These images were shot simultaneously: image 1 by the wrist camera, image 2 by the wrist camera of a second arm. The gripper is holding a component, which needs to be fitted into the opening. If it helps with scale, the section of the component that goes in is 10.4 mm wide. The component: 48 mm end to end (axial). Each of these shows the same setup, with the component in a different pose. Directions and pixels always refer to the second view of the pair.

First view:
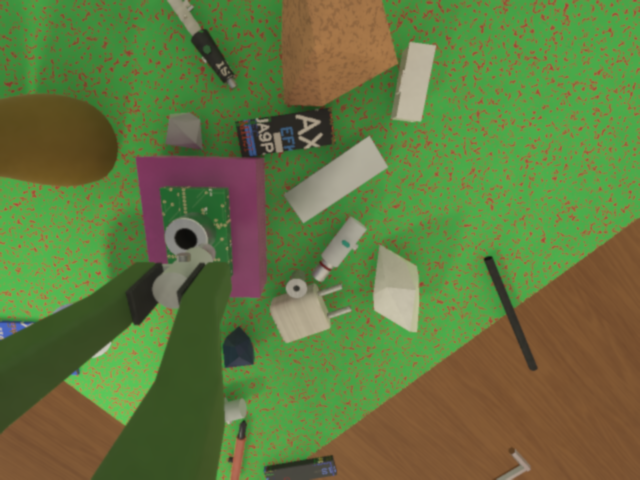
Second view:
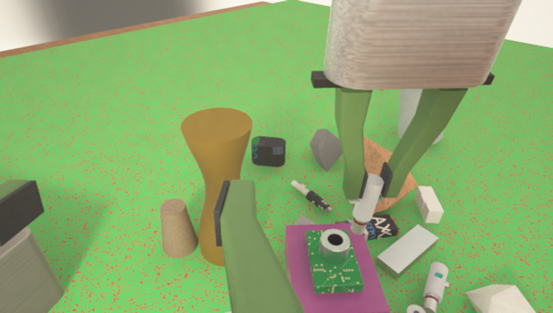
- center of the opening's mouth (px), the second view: [335, 239]

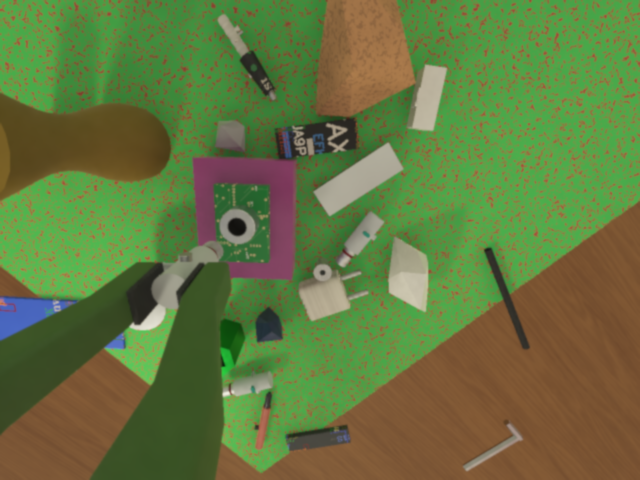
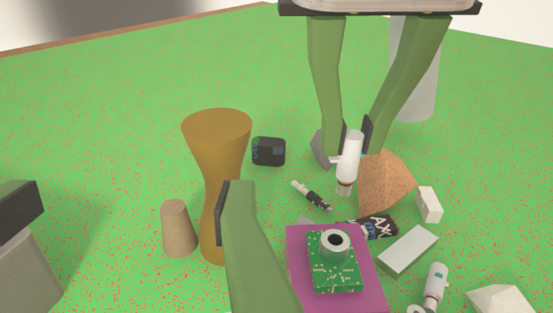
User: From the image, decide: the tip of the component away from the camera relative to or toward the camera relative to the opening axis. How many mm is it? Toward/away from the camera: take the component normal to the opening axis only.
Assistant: 0.0 mm
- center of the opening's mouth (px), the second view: [335, 239]
